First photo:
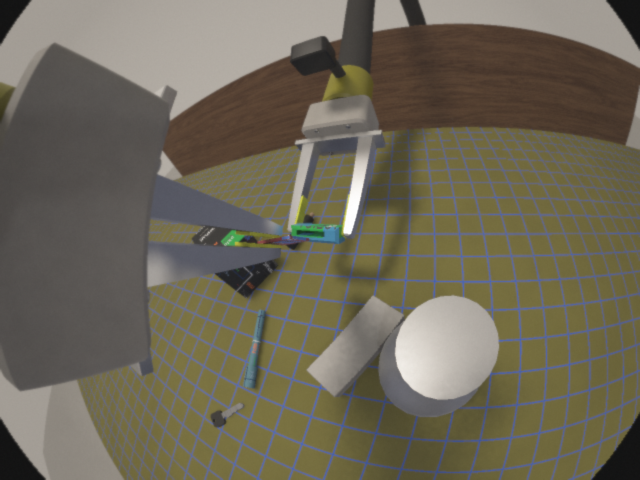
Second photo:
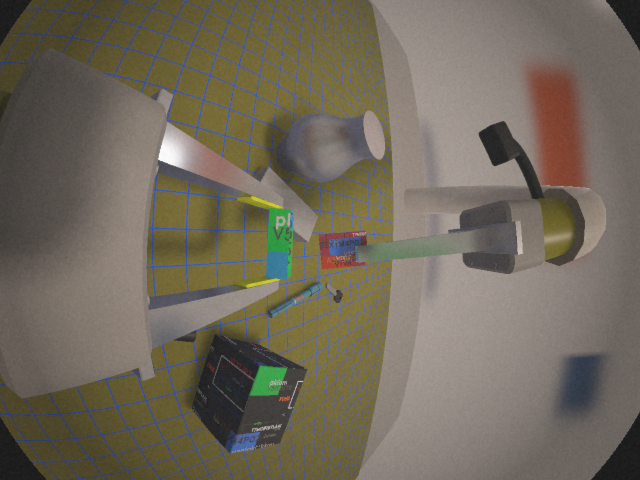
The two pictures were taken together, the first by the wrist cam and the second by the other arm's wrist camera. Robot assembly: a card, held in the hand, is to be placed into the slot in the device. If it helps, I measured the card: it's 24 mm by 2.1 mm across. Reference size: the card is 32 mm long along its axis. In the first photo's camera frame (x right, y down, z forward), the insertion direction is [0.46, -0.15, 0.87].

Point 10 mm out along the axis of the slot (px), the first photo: (303, 235)
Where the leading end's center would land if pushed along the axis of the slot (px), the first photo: (307, 237)
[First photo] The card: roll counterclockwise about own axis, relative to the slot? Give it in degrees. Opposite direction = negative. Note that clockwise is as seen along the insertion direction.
13
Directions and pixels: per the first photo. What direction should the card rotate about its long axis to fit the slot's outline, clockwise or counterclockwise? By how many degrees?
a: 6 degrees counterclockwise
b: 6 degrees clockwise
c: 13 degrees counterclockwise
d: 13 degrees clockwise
d
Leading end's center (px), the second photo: (320, 252)
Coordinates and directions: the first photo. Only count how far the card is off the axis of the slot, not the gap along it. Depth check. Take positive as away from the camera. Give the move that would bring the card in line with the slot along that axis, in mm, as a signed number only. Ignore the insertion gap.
-3.3
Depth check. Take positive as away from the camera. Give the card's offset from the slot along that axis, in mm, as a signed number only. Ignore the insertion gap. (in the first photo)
+3.3
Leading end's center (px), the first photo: (294, 242)
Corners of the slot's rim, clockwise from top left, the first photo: (296, 229), (324, 231), (324, 237), (296, 235)
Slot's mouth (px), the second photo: (291, 247)
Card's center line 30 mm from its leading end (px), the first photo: (274, 240)
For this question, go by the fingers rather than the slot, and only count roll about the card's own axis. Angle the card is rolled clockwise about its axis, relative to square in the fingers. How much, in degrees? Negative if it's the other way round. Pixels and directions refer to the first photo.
-13
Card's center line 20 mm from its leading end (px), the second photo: (349, 249)
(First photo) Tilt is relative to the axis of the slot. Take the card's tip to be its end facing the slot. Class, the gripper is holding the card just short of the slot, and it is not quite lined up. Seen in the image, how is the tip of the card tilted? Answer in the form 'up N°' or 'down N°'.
down 10°
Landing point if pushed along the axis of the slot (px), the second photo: (291, 250)
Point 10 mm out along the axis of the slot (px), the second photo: (307, 248)
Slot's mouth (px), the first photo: (310, 233)
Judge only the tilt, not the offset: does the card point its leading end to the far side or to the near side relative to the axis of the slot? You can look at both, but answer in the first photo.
Far side
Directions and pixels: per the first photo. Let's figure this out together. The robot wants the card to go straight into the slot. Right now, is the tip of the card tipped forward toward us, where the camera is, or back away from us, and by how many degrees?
Back away from us, 12 degrees.
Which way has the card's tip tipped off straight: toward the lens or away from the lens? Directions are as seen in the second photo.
Away from the lens, by 14°.
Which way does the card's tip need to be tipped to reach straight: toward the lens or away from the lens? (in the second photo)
Toward the lens, by 14°.
